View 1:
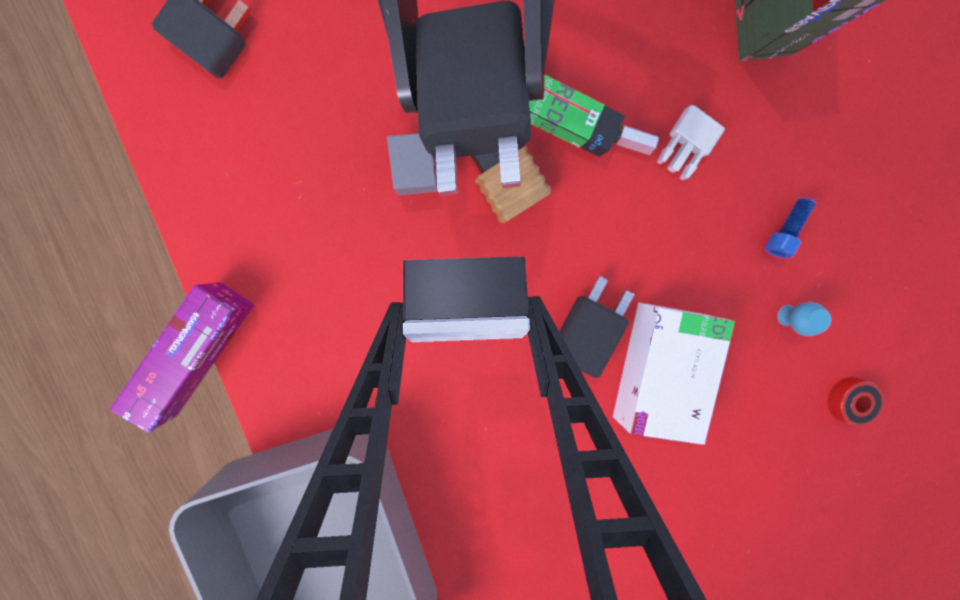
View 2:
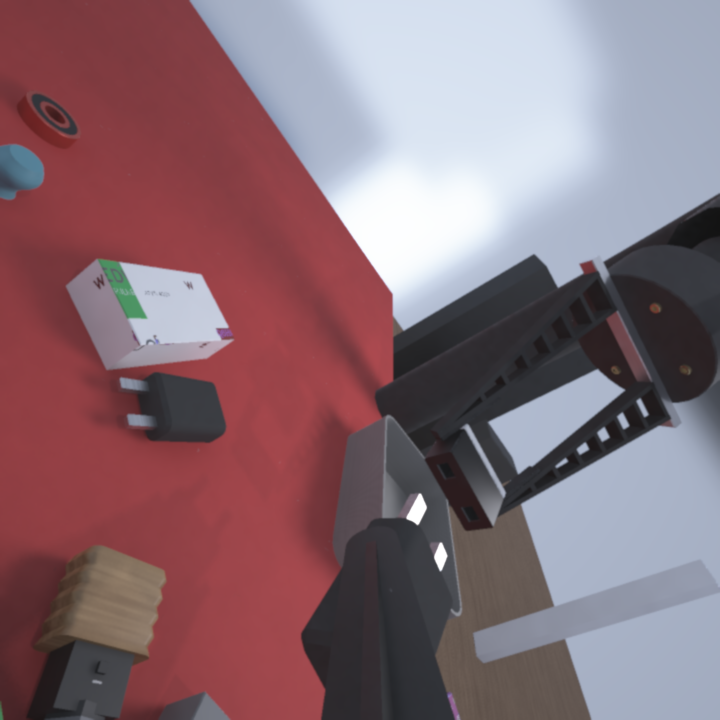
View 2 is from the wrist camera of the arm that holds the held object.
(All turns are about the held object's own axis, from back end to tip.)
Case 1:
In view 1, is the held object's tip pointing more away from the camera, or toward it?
Toward
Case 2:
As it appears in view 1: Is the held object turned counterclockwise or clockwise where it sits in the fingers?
Clockwise
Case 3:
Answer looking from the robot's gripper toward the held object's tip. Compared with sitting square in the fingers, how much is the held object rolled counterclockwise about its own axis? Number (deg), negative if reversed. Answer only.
6
